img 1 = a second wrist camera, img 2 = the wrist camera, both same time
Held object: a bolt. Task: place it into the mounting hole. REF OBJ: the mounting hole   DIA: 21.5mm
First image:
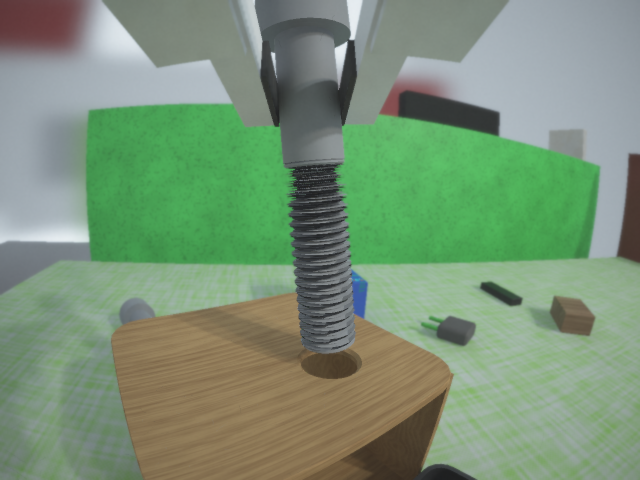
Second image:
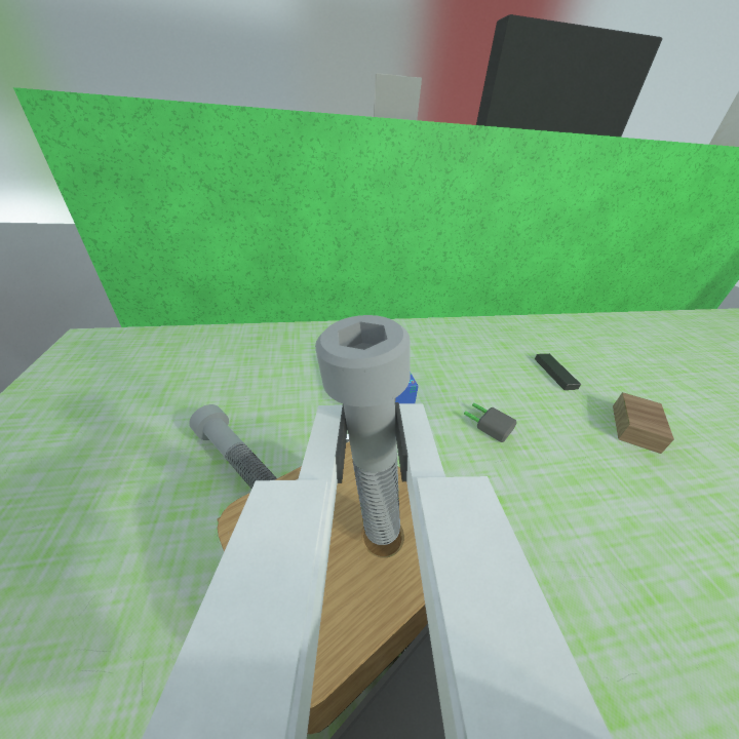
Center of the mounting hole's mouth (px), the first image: [329, 360]
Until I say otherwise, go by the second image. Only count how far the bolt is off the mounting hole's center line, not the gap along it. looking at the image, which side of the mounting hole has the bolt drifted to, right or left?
left
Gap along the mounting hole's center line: 8.4 mm
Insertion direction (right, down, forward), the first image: [-0.05, 0.98, 0.21]
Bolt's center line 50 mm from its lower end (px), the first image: [316, 200]
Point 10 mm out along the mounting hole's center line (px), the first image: [331, 337]
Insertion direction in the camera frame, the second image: [-0.06, 0.80, 0.59]
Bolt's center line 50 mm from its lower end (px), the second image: [376, 470]
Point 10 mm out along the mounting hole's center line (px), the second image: [384, 525]
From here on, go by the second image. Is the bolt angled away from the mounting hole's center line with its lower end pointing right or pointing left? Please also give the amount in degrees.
Right, 8°
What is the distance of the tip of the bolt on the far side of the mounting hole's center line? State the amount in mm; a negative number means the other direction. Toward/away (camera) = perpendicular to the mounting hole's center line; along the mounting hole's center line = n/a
-0.2
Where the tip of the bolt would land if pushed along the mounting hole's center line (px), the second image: [381, 534]
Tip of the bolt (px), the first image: [328, 340]
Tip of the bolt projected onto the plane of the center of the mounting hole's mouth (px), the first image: [327, 360]
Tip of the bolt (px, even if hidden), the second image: [382, 527]
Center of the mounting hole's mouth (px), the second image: [382, 534]
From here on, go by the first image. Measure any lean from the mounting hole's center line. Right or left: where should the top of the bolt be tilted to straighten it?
right
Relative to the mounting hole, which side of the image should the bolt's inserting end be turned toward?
Left
